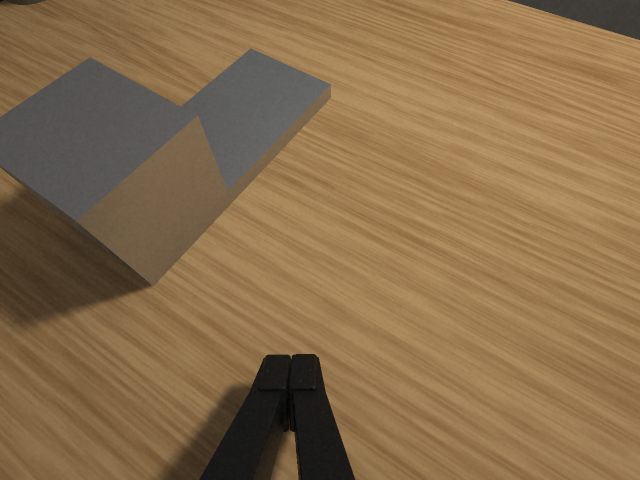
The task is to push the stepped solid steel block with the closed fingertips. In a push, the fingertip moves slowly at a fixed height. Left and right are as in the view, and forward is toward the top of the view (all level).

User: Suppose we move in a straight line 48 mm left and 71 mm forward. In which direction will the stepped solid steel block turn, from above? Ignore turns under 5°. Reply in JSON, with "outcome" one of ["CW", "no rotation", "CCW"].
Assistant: {"outcome": "no rotation"}

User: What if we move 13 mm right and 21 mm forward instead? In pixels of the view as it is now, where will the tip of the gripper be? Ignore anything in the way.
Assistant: (328, 314)

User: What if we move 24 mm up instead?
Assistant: (285, 363)

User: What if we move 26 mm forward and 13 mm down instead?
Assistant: (296, 311)

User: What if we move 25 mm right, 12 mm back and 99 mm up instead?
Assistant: (517, 374)

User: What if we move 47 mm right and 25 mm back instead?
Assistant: (442, 461)
